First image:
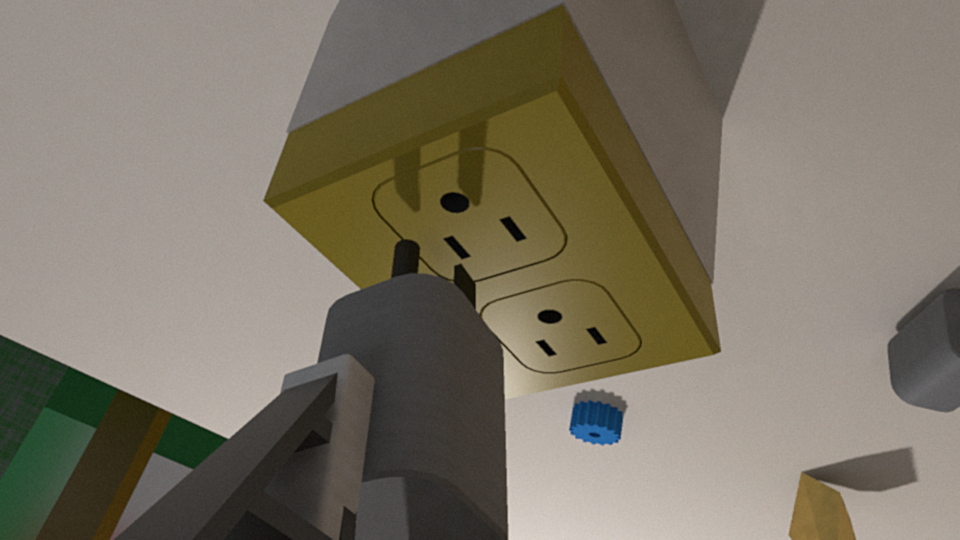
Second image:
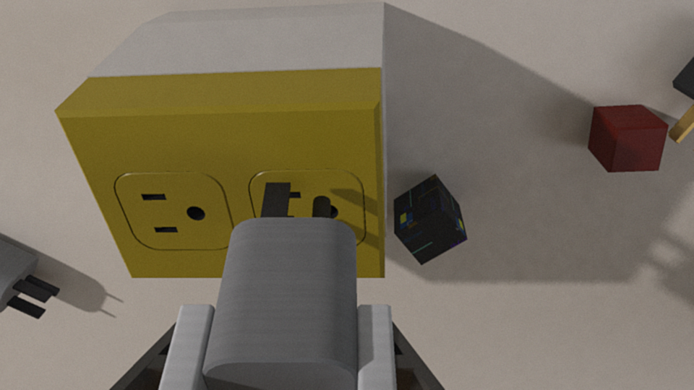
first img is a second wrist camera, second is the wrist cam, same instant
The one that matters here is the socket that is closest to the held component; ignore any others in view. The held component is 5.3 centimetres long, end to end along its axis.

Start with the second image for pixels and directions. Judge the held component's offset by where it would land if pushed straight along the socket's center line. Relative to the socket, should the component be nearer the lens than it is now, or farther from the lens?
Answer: Farther

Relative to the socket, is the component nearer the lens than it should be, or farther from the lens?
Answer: Nearer

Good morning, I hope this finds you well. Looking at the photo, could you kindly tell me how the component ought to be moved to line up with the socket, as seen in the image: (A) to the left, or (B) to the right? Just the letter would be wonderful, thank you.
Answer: B

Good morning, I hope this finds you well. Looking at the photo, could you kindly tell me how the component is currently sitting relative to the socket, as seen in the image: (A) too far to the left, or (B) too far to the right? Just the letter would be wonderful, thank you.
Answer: A

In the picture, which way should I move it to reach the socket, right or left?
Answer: right

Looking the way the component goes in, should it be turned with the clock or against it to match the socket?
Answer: Against it

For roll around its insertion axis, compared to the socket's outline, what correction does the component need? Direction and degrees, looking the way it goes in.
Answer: Counterclockwise 4°

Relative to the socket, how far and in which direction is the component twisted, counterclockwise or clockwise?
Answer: It's twisted 4° clockwise.

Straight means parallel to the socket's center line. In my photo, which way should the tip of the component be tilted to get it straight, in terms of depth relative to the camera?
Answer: Away from the camera

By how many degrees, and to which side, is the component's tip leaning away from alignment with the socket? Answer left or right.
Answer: 5 degrees, left
